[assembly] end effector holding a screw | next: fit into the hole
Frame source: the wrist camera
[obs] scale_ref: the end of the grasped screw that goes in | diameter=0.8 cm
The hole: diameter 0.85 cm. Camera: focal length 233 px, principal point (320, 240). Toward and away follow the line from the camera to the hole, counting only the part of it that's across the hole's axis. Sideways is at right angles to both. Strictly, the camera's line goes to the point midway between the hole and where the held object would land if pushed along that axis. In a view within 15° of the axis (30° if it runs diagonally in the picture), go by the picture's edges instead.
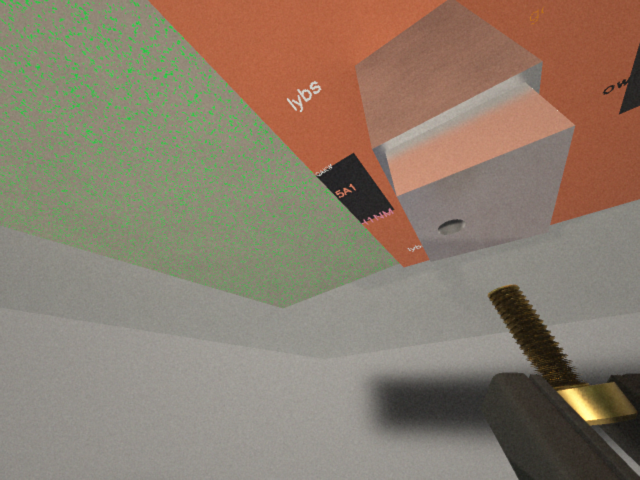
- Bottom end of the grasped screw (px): (502, 290)
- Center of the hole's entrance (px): (451, 227)
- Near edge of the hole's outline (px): (448, 220)
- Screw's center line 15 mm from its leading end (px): (540, 348)
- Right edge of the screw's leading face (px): (517, 285)
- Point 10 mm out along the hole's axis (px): (461, 252)
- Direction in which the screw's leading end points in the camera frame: [-0.12, -0.78, 0.62]
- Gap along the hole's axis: 23.2 mm
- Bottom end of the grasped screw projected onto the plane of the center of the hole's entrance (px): (471, 225)
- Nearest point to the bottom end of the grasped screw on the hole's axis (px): (477, 292)
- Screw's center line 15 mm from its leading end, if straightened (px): (529, 349)
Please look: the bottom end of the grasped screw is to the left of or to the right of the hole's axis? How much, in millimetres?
Right, 5.6 mm
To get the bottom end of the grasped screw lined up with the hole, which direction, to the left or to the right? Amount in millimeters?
Left, 5.6 mm
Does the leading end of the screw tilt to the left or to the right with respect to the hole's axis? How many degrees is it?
Left, 8°
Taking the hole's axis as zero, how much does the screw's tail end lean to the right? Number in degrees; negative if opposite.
+8
